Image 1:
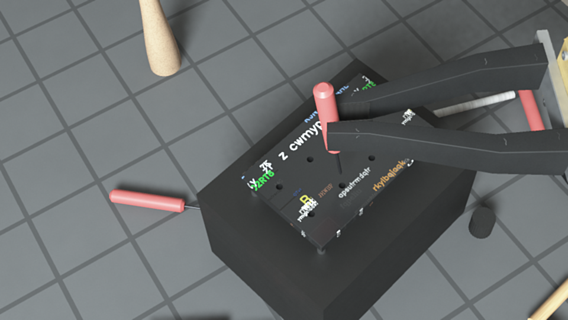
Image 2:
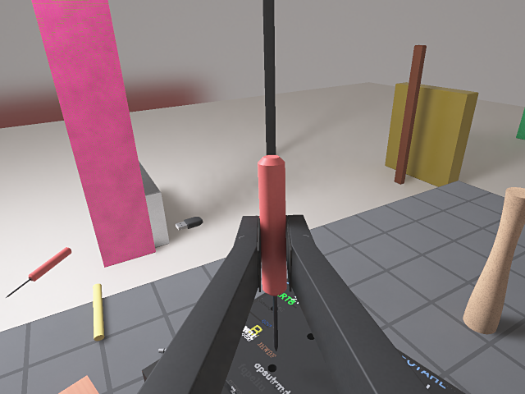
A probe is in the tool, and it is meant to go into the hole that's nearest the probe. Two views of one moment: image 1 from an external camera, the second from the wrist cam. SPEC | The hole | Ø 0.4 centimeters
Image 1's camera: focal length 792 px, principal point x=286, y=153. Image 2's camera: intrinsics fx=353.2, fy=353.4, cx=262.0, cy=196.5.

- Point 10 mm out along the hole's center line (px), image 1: x=342, y=176
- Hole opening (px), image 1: x=342, y=185
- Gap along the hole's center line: 9 mm
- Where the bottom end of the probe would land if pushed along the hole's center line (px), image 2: x=276, y=366
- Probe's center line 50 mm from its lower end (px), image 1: x=330, y=126
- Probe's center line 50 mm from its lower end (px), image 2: x=273, y=244
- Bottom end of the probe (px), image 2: x=276, y=351
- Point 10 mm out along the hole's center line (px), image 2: x=271, y=351

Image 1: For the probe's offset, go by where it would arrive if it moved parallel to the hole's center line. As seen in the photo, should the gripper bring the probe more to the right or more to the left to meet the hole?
It should bring it more to the right.

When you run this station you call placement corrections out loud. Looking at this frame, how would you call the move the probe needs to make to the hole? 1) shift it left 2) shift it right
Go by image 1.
2
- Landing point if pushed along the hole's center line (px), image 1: x=340, y=182
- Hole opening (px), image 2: x=272, y=368

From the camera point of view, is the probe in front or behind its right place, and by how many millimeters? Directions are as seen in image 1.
Behind, 2 mm

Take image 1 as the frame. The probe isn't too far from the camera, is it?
Yes, it is.

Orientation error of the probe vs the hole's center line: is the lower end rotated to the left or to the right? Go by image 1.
Right

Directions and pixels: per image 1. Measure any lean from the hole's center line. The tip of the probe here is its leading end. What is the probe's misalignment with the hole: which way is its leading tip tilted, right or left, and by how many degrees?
Right, 7 degrees

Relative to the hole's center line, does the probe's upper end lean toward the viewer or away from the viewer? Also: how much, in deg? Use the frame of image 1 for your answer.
Toward, 1°

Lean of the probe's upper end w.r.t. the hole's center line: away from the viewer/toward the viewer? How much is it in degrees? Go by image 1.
Toward, 1°
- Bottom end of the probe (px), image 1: x=340, y=174

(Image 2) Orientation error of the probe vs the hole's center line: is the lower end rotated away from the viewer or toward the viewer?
Toward
